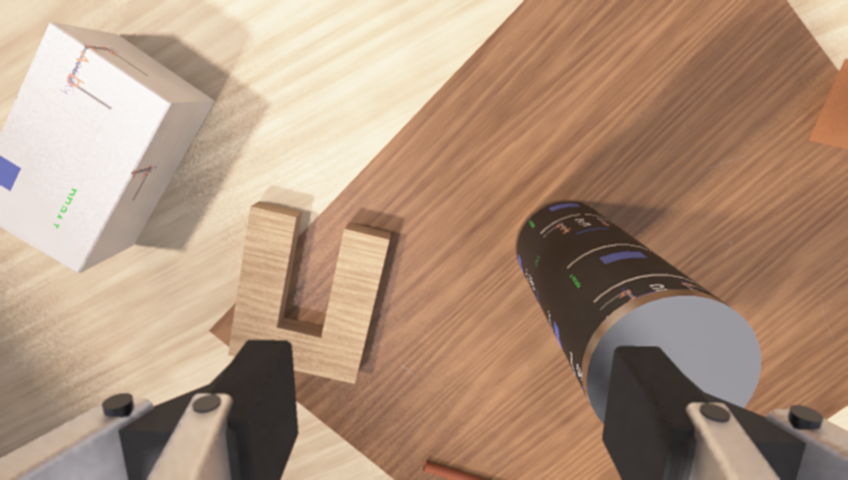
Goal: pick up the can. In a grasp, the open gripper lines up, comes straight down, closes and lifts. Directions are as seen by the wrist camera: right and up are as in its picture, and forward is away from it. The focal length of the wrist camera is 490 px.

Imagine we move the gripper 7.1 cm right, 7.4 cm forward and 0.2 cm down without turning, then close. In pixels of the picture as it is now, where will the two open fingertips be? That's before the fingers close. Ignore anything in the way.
[534, 336] and [721, 339]

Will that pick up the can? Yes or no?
Yes

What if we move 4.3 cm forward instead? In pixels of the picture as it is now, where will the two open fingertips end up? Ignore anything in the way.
[331, 348] and [555, 351]

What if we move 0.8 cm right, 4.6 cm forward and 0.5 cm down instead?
[357, 362] and [577, 365]
